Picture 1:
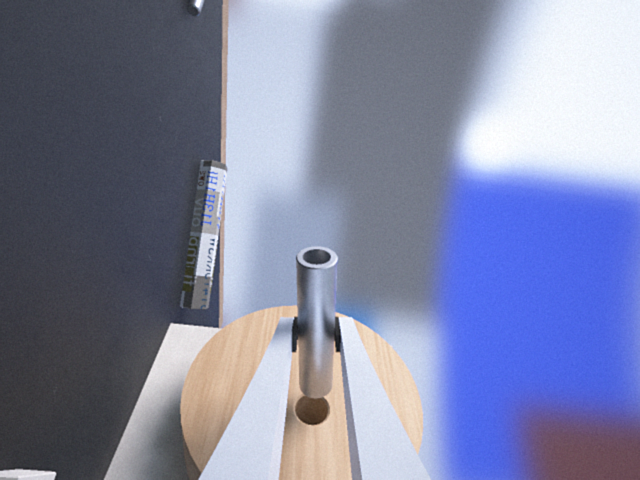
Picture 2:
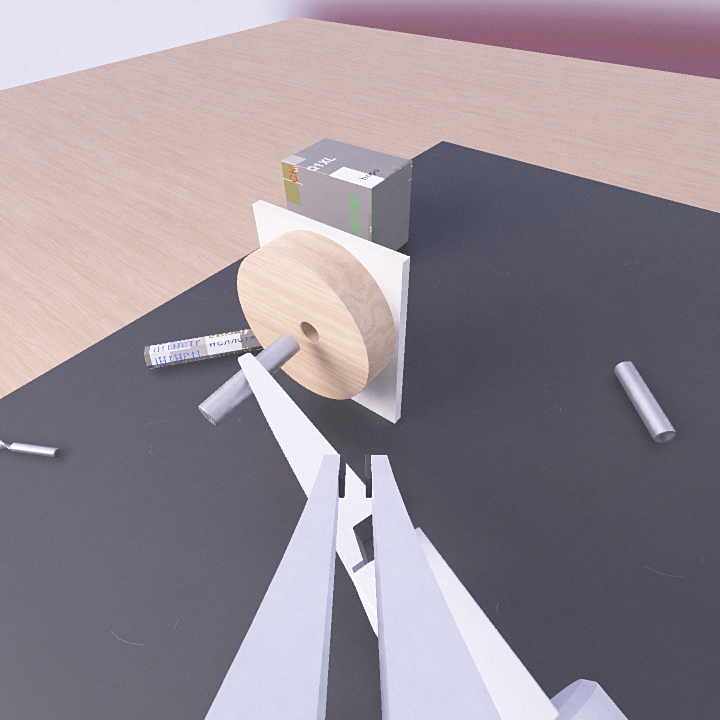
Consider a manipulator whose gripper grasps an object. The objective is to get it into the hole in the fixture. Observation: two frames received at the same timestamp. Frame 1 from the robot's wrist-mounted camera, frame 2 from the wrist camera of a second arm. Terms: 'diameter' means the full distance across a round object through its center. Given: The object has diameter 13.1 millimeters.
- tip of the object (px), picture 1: [315, 384]
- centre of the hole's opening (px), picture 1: [311, 408]
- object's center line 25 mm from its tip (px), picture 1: [316, 337]
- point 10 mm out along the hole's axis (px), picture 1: [315, 393]
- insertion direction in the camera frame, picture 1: [-0.14, 0.82, 0.55]
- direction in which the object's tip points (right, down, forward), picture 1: [-0.01, 0.86, 0.51]
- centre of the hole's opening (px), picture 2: [309, 332]
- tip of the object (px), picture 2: [291, 341]
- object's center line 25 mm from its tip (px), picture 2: [258, 370]
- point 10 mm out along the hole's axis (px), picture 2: [297, 342]
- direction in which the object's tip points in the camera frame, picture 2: [0.64, -0.64, 0.43]
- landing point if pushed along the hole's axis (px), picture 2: [305, 330]
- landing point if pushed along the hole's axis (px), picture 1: [312, 401]

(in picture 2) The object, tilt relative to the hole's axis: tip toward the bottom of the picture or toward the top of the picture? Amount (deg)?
2° up

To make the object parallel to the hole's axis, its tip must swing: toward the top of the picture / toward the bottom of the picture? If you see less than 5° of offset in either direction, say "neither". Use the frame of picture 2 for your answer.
neither

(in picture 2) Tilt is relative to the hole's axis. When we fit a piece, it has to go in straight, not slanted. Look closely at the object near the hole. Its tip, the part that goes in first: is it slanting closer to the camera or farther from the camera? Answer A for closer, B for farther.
A

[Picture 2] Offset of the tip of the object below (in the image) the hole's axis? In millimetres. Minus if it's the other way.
-2.5

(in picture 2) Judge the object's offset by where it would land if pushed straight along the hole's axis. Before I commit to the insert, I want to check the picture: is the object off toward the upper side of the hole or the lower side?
It's off toward the upper side in the picture.

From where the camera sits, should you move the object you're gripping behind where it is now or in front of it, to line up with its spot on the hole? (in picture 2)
In front

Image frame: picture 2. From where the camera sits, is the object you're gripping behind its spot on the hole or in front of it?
Behind
